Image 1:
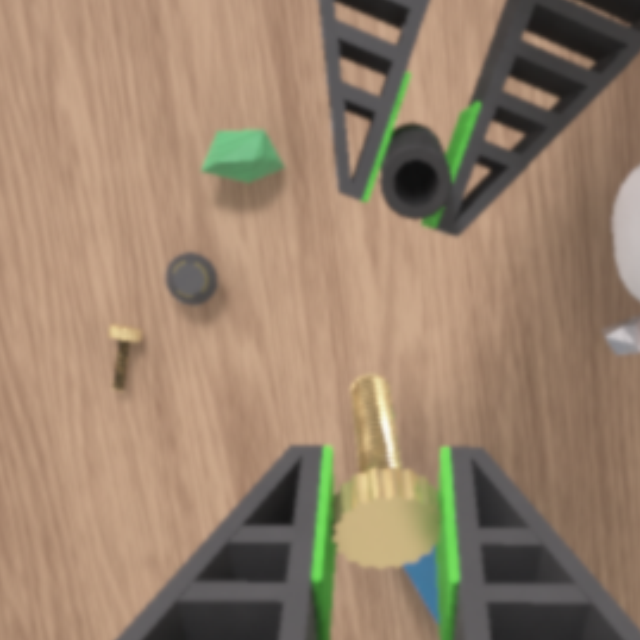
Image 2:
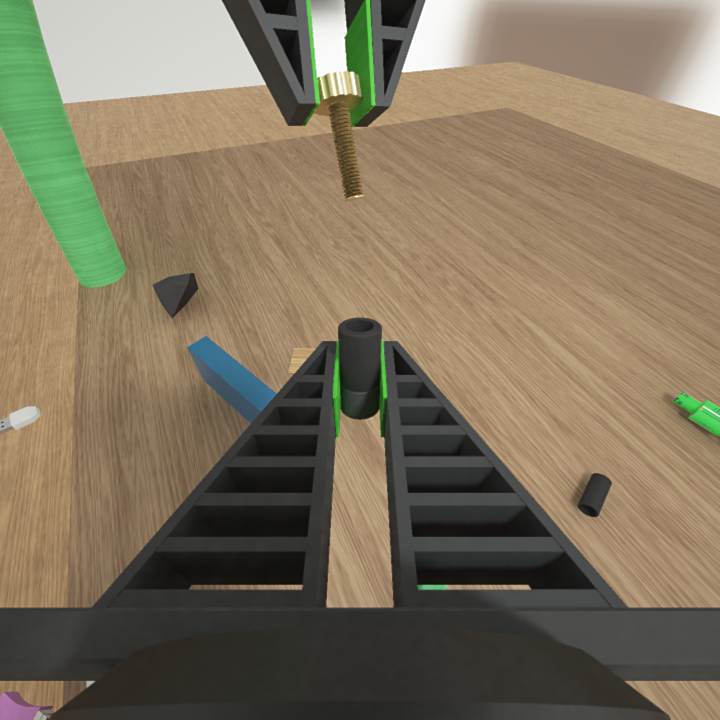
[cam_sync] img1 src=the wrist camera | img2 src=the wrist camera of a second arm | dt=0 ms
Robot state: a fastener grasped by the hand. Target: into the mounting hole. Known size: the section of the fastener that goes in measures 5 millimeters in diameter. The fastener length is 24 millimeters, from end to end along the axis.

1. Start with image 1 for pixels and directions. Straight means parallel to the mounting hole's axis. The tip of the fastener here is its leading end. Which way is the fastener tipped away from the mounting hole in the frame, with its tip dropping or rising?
rising
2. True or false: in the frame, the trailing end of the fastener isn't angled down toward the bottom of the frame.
False
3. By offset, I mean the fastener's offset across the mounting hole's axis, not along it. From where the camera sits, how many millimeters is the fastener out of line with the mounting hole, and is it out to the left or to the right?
6 mm, to the left
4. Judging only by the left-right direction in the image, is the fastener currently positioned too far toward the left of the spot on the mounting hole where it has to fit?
Yes
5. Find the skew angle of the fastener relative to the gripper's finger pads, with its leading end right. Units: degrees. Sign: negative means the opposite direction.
-6
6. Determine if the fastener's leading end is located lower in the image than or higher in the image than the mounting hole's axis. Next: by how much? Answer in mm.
21 mm lower
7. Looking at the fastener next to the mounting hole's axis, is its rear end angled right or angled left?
right
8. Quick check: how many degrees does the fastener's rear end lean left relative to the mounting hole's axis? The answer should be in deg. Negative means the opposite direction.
-5
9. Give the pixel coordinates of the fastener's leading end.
(370, 388)
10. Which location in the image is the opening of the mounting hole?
(416, 183)
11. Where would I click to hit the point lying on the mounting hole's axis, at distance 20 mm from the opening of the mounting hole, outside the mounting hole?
(420, 215)
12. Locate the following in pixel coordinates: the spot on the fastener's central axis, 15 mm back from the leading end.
(380, 471)
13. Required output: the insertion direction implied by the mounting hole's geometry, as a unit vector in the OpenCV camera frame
[-0.02, -0.49, 0.87]
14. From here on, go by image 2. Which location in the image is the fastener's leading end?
(354, 199)
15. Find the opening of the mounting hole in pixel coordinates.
(359, 325)
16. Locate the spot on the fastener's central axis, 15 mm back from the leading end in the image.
(342, 131)
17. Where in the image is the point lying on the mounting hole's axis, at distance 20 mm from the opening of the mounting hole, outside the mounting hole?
(359, 236)
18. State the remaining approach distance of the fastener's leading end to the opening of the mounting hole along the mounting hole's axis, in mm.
24 mm
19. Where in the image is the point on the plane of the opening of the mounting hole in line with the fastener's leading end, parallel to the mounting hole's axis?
(355, 292)
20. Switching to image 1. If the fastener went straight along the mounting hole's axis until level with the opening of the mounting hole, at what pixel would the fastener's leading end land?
(373, 324)
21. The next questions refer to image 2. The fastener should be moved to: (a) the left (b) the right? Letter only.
b
